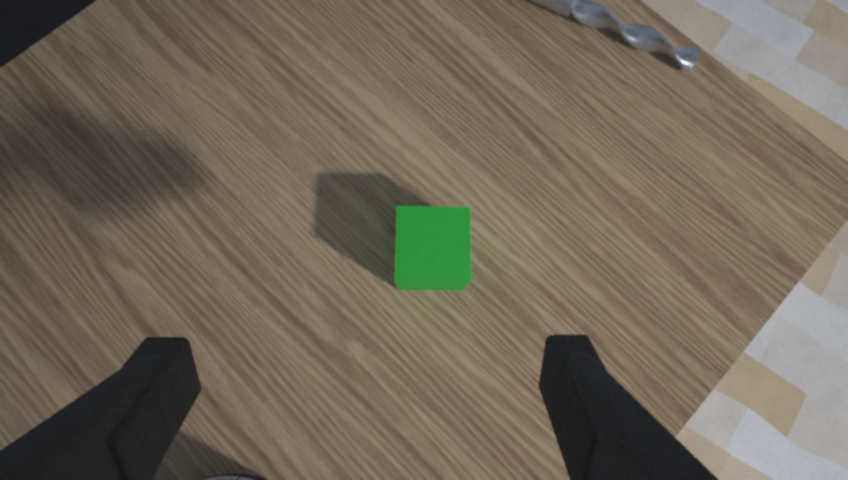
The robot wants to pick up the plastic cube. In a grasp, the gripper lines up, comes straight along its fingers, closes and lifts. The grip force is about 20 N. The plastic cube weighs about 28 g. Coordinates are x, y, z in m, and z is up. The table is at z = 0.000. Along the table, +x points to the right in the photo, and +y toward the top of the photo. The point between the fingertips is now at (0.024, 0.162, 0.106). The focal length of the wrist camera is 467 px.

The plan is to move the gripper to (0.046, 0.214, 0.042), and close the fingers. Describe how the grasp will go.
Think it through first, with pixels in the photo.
Open fingertips: (337, 225) and (543, 225)
Their height above the table: 0.042 m
Way in: clear.
Between the pads: nothing. They close 0.008 m short of it.
Answer: The fingers miss it, and close on air.

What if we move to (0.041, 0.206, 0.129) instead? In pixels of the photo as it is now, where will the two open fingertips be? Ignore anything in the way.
(252, 148) and (634, 150)

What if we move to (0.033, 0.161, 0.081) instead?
(266, 365) and (549, 363)

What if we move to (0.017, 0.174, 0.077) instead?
(218, 322) and (488, 320)
